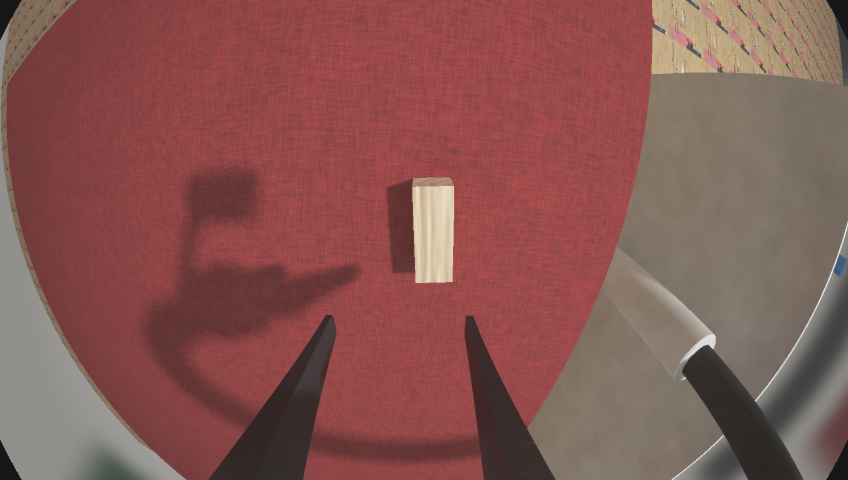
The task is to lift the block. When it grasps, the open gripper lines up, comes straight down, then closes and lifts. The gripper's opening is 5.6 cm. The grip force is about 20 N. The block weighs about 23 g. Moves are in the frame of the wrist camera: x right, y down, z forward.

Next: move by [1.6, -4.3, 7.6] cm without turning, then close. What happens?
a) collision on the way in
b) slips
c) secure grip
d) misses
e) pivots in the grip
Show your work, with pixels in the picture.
Open fingertips: [389, 229] and [472, 228]
Their height above the table: 0.6 cm
Way in: clear.
The fingers overlap it by 2.0 cm from their tips.
Width at the pads: 2.3 cm
Once gripped, the pads press on it head-on.
Weight: about 23 g
Center of mass: [432, 230], 0.2 cm horizontally from the middle of where it's gripped
The pads can hold that.
Answer: c

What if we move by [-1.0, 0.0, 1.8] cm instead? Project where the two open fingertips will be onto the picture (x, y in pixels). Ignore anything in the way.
[326, 311] and [439, 312]

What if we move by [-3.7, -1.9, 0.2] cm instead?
[262, 276] and [378, 278]
